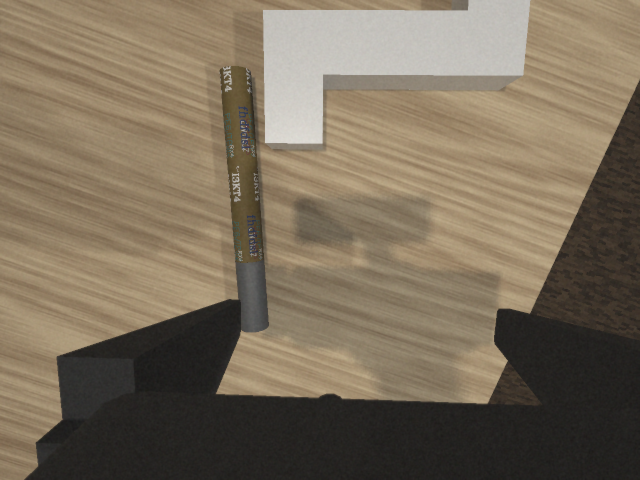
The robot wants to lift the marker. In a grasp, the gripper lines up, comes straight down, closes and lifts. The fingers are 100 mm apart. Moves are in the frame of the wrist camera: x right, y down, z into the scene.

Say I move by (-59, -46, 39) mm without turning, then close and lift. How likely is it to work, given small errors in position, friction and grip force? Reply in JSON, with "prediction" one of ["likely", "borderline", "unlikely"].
{"prediction": "unlikely"}

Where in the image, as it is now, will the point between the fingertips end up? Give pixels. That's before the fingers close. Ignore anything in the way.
(243, 212)
